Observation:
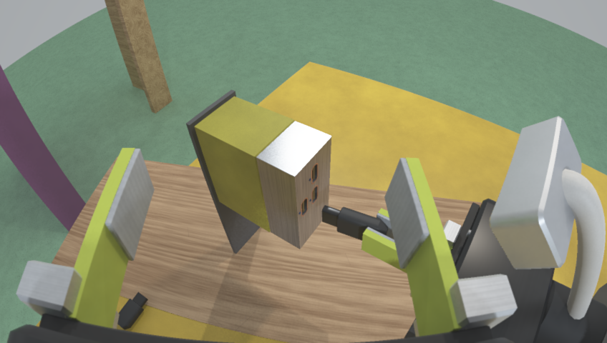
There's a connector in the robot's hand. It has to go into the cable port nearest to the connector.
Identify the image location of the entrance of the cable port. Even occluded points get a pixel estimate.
(304, 207)
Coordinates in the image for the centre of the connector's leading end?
(323, 213)
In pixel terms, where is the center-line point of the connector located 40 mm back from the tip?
(379, 233)
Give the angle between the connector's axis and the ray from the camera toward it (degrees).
76 degrees
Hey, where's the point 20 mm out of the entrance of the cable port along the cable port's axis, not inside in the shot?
(329, 220)
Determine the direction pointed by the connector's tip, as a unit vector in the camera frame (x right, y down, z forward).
[-0.89, -0.29, 0.34]
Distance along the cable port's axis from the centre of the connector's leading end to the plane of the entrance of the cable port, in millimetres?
14.2 mm
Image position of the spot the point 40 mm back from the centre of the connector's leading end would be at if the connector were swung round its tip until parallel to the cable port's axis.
(376, 240)
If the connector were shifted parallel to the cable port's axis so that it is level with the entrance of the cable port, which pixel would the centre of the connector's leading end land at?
(306, 204)
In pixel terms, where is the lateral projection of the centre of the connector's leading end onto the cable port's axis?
(321, 216)
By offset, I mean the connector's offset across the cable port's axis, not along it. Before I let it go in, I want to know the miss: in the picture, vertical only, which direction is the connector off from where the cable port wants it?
Up
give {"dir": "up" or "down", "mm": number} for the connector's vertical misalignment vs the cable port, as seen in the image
{"dir": "up", "mm": 2.1}
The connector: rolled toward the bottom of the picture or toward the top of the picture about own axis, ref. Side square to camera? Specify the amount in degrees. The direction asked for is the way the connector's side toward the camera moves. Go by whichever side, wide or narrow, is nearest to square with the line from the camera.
up, 34 degrees
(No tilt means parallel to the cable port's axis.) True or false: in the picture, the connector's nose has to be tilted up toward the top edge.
True
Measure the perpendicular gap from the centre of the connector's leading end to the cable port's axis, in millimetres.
2.2 mm
